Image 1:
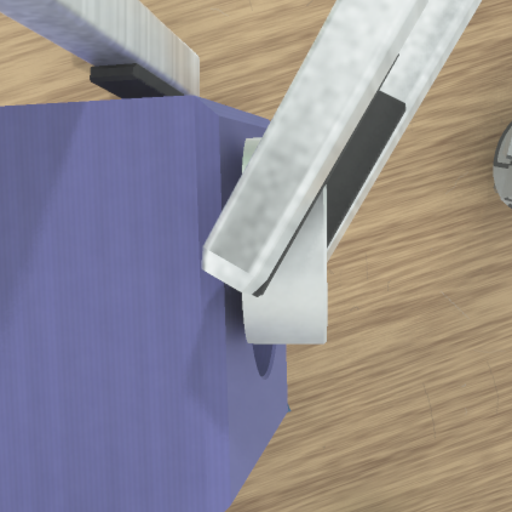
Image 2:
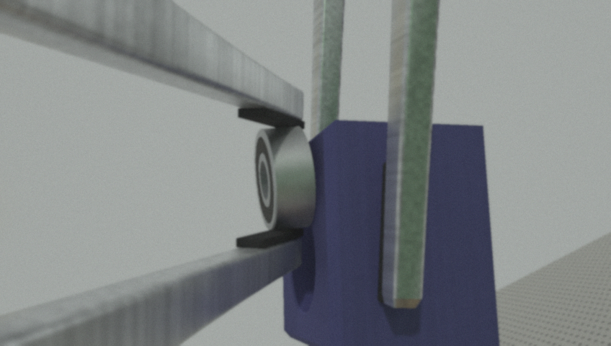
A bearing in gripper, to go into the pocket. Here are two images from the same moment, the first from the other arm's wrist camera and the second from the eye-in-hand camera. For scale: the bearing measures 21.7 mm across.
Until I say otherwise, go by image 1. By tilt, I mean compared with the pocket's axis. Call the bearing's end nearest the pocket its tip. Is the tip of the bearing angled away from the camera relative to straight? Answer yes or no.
no
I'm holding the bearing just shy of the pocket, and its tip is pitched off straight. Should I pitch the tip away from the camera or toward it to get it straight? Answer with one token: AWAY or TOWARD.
AWAY
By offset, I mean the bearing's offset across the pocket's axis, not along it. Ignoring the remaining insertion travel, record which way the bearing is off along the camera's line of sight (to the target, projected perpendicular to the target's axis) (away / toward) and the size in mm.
Toward, 18.5 mm
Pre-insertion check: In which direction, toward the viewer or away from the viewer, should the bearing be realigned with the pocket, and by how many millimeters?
Away from the viewer, 18.5 mm
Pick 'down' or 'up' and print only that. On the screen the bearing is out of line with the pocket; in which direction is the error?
up
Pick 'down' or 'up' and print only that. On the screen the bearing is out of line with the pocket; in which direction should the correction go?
down
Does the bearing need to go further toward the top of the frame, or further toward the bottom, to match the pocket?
Further toward the bottom
